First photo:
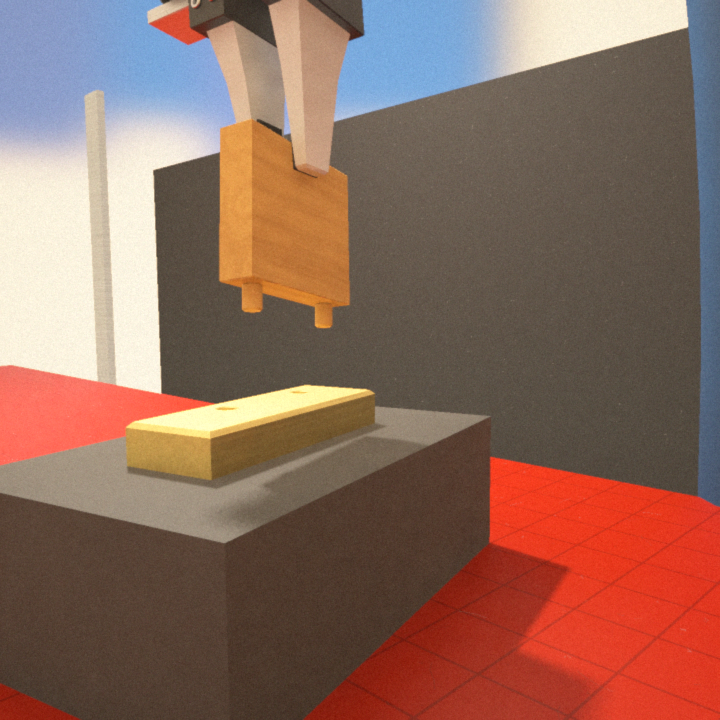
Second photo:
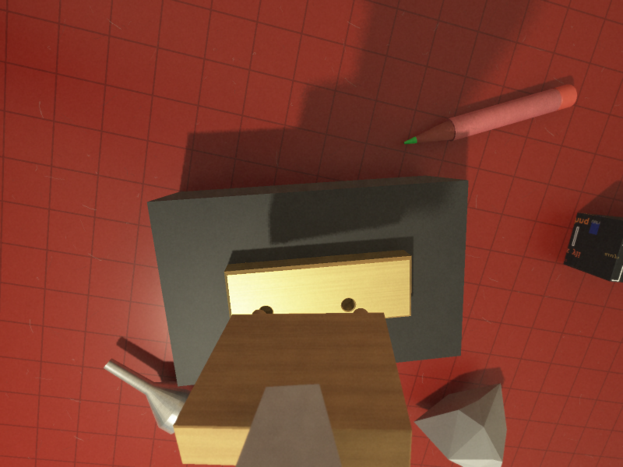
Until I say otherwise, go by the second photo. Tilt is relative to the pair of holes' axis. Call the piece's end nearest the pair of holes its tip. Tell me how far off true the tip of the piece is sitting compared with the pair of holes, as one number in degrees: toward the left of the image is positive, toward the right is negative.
-10.2°
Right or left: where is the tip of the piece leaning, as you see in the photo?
right
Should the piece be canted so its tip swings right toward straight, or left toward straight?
Left
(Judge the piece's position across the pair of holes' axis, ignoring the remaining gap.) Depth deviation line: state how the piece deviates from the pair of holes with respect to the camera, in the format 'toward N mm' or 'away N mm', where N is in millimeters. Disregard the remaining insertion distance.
toward 11.8 mm
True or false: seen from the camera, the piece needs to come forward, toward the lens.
False
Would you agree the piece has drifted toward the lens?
Yes
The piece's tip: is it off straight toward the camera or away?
Toward, by 5.2°.
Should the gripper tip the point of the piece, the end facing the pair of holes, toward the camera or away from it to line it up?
Away from it
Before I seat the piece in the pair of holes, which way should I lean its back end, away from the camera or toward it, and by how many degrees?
Toward the camera, by 5.2 degrees.
